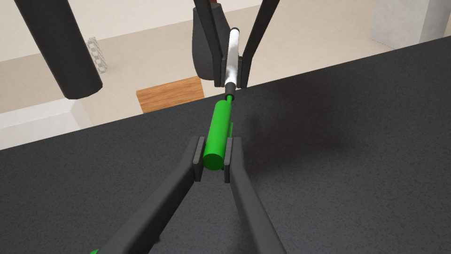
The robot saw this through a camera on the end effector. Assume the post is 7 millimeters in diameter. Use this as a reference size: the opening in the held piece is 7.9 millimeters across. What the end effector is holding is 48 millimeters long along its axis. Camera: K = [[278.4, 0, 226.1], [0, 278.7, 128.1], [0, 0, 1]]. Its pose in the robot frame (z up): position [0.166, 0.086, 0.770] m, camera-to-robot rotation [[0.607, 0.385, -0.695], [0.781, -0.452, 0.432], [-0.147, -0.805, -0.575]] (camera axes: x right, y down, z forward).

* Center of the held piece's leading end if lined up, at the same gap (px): (228, 111)

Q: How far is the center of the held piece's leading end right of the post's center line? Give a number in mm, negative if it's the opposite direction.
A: -3
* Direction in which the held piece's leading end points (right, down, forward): [0.09, -0.56, 0.82]
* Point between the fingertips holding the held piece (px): (216, 146)

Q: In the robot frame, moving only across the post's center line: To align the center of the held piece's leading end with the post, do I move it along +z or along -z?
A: -z

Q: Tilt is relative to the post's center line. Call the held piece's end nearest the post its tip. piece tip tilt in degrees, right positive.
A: 2

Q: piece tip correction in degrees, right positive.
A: -2

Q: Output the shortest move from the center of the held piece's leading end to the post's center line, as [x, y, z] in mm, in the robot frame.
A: [1.4, 2.0, -3.3]

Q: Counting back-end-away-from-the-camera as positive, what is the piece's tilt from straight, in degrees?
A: -7 degrees

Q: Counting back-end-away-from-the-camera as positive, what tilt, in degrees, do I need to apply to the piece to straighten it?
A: 7 degrees
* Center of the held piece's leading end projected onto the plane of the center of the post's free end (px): (224, 102)
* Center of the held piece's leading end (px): (223, 107)
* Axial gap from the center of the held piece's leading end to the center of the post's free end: 5 mm
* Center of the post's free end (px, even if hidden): (228, 106)

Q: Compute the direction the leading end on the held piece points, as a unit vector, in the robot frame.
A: [-0.74, 0.68, -0.04]
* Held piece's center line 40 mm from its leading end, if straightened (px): (218, 157)
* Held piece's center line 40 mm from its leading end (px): (215, 150)
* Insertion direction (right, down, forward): [0.05, -0.65, 0.76]
